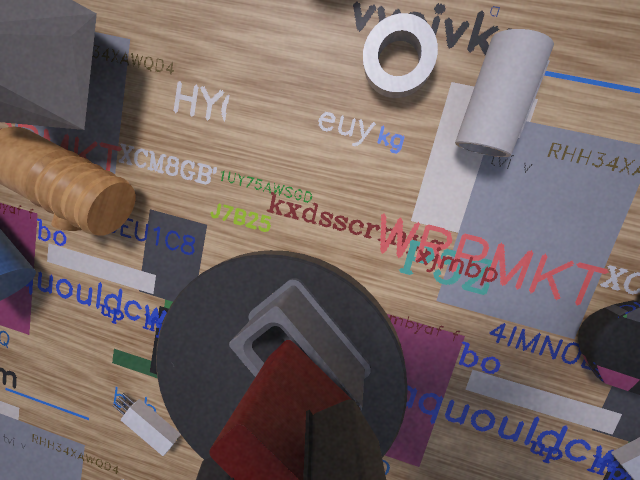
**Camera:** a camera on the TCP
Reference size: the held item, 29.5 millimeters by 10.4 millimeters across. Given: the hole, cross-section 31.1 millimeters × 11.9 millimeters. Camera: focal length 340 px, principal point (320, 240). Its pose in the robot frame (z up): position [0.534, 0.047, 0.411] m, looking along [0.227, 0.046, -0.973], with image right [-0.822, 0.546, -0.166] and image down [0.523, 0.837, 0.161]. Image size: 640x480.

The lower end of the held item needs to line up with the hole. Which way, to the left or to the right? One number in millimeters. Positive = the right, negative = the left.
-6
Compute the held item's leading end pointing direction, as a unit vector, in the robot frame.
[0.00, 0.00, -1.00]
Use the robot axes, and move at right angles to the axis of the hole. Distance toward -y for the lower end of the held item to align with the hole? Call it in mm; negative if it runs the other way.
+4
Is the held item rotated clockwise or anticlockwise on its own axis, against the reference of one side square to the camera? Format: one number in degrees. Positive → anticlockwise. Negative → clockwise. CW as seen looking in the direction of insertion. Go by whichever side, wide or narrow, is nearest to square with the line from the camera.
-27
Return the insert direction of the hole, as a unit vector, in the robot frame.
[0.00, 0.00, -1.00]
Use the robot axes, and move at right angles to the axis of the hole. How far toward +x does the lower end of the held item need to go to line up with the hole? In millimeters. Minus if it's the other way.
+5
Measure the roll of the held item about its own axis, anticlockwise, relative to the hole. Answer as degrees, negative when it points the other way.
+6
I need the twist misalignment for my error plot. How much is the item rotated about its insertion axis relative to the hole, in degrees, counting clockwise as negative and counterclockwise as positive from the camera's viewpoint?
6°
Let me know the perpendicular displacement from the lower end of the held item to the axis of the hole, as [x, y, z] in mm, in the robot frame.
[5.1, -3.8, 0.0]
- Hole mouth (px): (294, 376)
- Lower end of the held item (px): (313, 384)
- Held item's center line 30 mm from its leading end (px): (285, 470)
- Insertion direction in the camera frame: [0.17, -0.16, 0.97]
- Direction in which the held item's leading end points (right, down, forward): [0.17, -0.16, 0.97]
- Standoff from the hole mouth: 3 mm
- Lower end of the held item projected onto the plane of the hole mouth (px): (315, 379)
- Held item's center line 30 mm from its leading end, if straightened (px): (285, 470)
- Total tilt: 0°
